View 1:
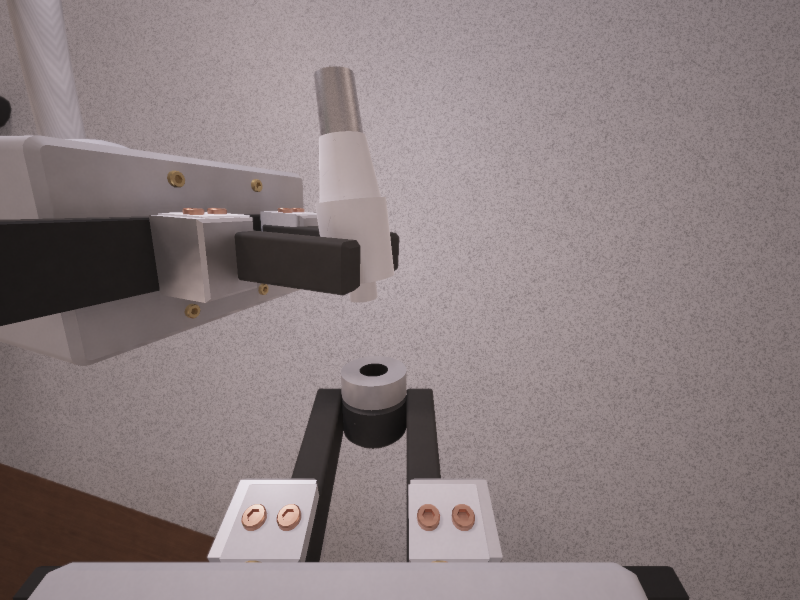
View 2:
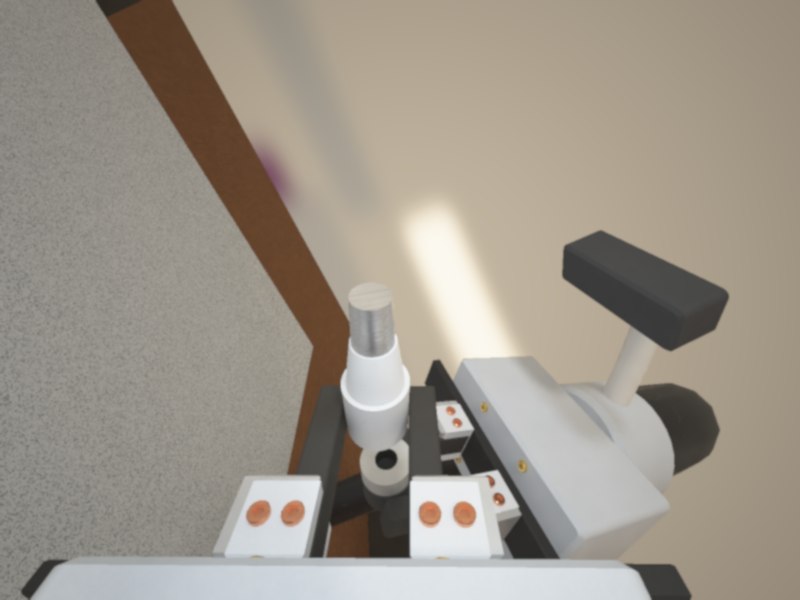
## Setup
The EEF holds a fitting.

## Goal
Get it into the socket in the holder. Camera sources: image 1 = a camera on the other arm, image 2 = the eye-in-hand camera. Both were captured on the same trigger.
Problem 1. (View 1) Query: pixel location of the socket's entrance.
[373, 369]
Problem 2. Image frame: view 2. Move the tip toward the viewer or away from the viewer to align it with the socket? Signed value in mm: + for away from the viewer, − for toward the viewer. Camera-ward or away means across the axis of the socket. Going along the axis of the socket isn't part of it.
+4
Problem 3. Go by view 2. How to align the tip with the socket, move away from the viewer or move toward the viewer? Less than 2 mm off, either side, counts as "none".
away
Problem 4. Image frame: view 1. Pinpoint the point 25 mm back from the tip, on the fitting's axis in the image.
[353, 222]
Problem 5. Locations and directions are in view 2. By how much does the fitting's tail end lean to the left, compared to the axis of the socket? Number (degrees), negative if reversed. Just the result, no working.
-1
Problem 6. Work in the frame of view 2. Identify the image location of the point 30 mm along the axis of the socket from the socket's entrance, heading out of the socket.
[383, 413]
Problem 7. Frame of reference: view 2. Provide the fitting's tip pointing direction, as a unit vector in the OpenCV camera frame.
[-0.02, 0.78, 0.63]
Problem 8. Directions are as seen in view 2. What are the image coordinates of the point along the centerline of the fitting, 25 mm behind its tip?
[376, 392]
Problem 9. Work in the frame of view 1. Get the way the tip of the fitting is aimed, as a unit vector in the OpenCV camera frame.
[0.10, 0.97, 0.24]
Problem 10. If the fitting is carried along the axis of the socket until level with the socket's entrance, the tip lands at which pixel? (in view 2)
[381, 467]
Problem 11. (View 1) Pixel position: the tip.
[363, 298]
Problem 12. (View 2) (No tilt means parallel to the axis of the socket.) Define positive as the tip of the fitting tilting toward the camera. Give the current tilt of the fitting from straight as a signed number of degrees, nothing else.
-6
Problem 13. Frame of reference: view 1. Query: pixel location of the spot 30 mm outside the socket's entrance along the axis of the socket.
[371, 283]
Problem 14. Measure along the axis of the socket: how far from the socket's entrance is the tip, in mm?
24 mm
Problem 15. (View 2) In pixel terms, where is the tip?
[378, 432]
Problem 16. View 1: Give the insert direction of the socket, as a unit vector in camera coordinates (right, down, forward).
[0.00, 0.97, 0.25]
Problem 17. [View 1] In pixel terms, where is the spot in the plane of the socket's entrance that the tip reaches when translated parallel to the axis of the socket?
[366, 365]
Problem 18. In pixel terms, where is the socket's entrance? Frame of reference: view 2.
[386, 458]
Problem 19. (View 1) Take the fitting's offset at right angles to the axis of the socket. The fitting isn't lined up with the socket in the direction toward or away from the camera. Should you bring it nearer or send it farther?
Nearer
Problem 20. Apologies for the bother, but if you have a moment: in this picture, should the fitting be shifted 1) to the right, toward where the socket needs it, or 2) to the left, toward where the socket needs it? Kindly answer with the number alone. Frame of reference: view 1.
1
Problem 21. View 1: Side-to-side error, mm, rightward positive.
-3 mm
